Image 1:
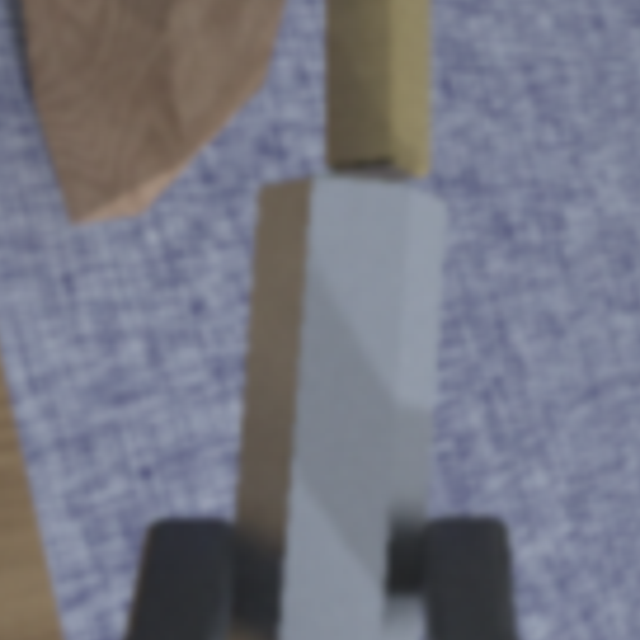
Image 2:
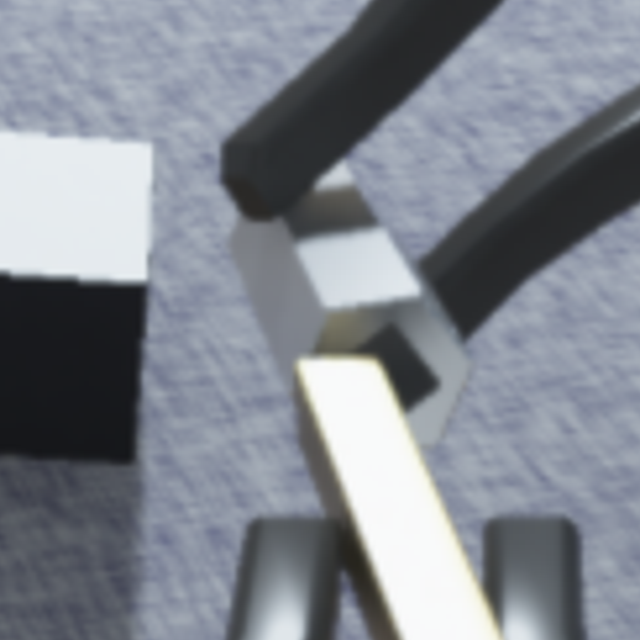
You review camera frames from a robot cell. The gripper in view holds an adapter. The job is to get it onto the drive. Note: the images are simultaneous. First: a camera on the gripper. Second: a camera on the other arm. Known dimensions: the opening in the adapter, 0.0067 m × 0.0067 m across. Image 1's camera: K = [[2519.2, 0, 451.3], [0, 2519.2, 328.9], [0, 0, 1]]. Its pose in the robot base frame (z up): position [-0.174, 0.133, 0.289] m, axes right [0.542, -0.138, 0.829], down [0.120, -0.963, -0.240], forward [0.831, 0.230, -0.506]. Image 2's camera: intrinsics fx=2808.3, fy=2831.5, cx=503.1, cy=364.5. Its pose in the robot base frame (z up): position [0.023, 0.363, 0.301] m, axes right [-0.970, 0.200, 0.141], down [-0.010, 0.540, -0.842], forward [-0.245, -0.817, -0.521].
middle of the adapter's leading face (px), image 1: [353, 190]
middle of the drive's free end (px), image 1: [377, 174]
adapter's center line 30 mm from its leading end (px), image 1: [326, 586]
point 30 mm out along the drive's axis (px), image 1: [377, 563]
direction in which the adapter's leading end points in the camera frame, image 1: [0.06, -0.99, 0.12]
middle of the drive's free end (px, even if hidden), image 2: [335, 396]
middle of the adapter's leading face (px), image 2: [383, 380]
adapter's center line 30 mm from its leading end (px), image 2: [322, 260]
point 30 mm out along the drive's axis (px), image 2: [276, 249]
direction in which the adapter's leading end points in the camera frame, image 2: [0.21, 0.33, -0.92]
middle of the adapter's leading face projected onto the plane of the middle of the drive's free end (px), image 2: [388, 390]
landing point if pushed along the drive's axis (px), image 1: [353, 165]
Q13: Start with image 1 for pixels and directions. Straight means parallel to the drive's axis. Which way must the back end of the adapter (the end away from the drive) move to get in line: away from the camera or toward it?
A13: Toward it
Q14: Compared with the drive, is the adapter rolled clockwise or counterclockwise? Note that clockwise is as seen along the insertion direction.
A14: clockwise
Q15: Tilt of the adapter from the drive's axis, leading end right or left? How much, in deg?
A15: right, 4°
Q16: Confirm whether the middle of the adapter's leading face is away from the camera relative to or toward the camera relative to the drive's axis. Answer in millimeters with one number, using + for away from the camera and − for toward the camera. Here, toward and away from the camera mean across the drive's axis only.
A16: -3.5
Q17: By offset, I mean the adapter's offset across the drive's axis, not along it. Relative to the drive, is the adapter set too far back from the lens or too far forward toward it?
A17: Too far forward toward the lens, 3.5 mm.
